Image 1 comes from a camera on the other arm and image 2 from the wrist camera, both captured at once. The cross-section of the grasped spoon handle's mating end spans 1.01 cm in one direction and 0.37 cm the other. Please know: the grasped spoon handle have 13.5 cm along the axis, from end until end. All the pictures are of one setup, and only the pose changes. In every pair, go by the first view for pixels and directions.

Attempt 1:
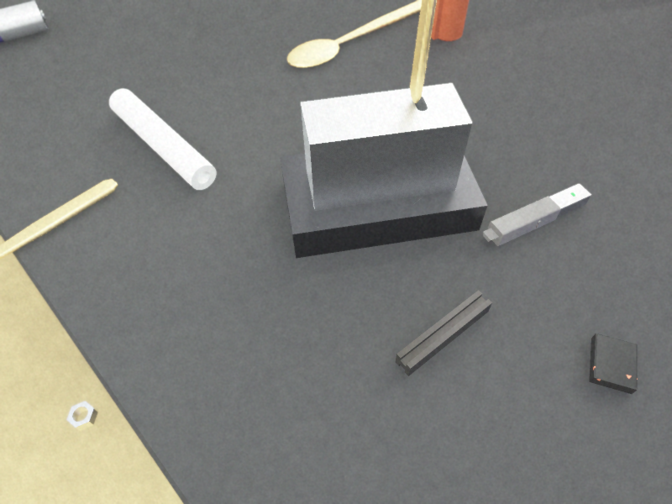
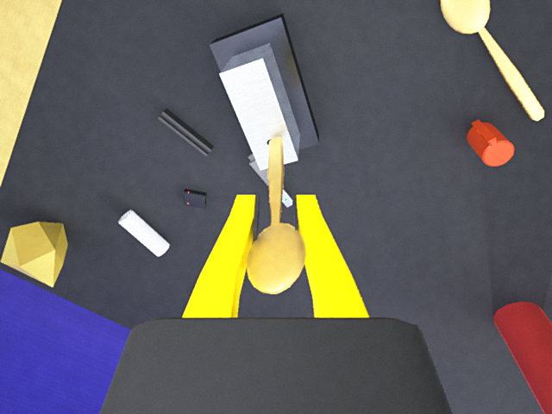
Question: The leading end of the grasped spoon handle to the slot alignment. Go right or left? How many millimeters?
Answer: Right, 2.9 mm
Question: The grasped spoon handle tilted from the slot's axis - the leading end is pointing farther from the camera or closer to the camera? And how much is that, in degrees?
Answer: Closer, 5.0°
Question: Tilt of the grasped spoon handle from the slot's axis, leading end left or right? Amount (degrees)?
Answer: Left, 0.9°
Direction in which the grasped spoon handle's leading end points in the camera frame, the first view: [-0.01, 0.65, 0.76]

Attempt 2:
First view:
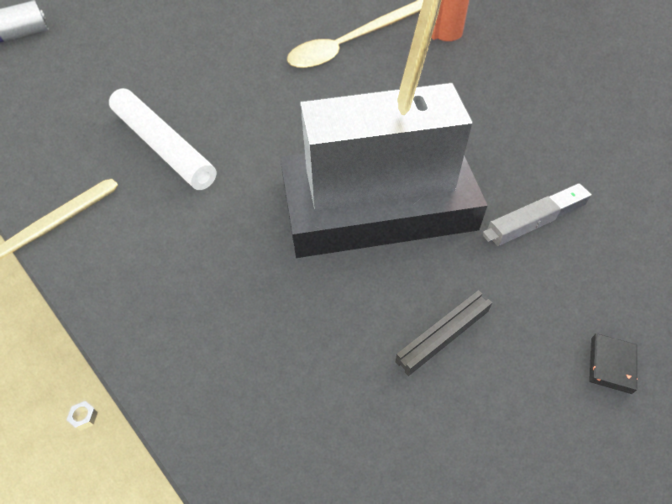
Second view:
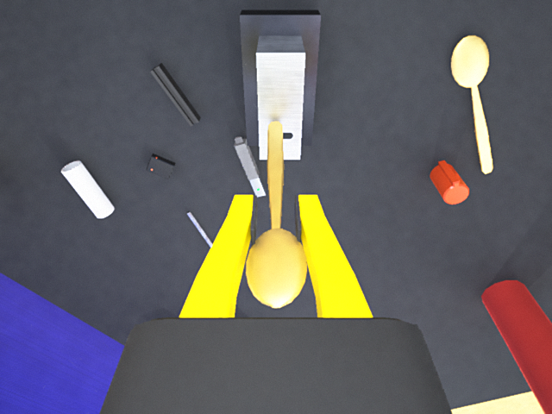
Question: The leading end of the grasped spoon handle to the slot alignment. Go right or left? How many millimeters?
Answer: Right, 8.0 mm
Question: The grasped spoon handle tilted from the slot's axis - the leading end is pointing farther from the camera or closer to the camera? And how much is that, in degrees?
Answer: Closer, 3.2°
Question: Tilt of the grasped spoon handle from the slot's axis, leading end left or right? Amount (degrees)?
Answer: Left, 7.9°
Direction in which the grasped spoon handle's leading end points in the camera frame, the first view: [-0.13, 0.61, 0.78]

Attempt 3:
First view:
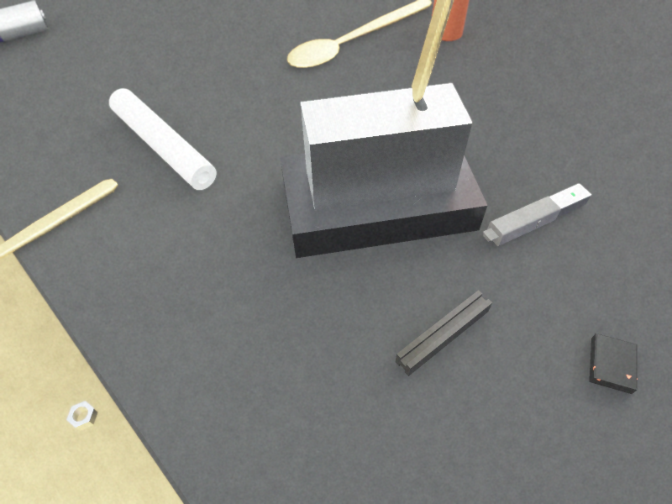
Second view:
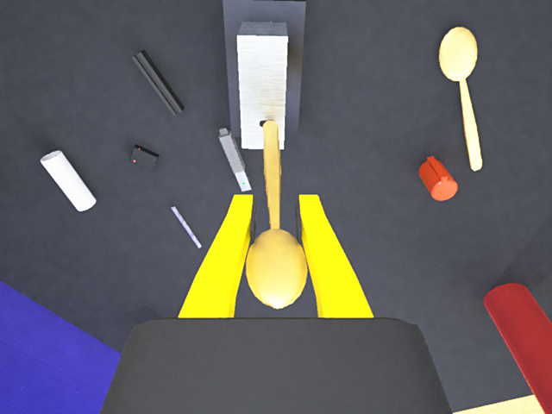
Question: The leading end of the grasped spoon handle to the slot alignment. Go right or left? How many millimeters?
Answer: Right, 2.5 mm
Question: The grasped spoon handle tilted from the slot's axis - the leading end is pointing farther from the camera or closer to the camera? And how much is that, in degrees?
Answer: Closer, 5.5°
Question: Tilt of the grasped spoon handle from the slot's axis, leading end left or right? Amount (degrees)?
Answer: Left, 8.5°
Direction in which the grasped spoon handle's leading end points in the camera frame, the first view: [-0.15, 0.64, 0.76]
